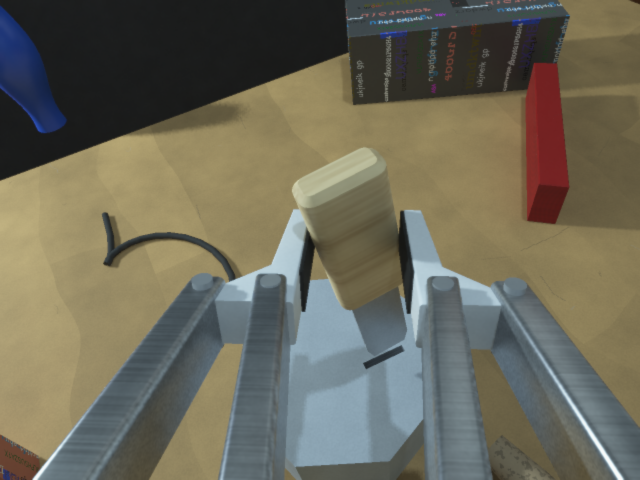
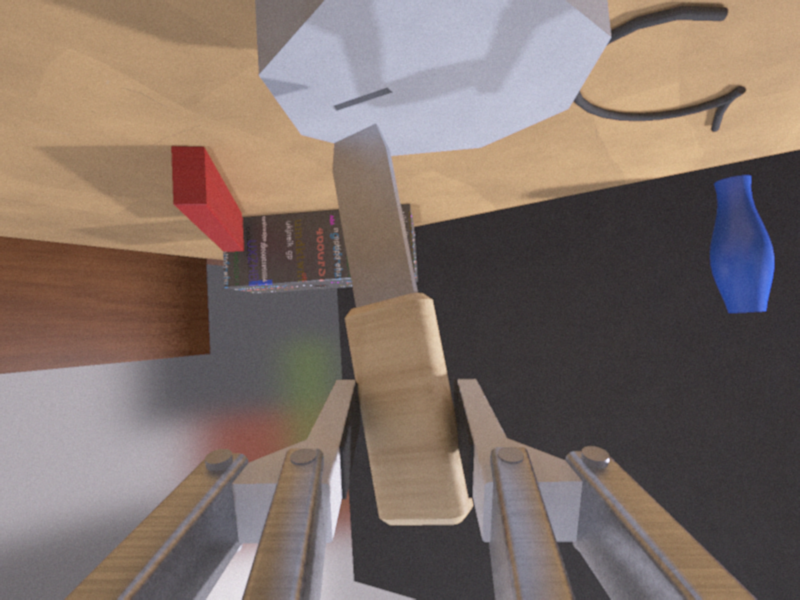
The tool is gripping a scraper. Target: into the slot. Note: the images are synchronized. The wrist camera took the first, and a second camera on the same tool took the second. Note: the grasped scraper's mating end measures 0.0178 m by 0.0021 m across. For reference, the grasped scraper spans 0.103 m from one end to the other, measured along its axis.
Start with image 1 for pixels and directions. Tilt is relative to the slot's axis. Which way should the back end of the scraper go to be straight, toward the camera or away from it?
Away from the camera, by 4.1°.
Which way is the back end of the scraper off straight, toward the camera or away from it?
Toward the camera, by 4.1°.
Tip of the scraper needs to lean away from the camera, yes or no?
No
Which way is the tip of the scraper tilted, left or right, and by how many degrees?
Right, 6.9 degrees
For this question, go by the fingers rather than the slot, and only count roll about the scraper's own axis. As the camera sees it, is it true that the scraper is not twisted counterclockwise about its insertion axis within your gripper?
No
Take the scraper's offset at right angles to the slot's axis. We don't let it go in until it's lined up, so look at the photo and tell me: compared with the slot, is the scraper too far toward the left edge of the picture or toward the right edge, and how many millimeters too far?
Toward the right edge, 2.1 mm
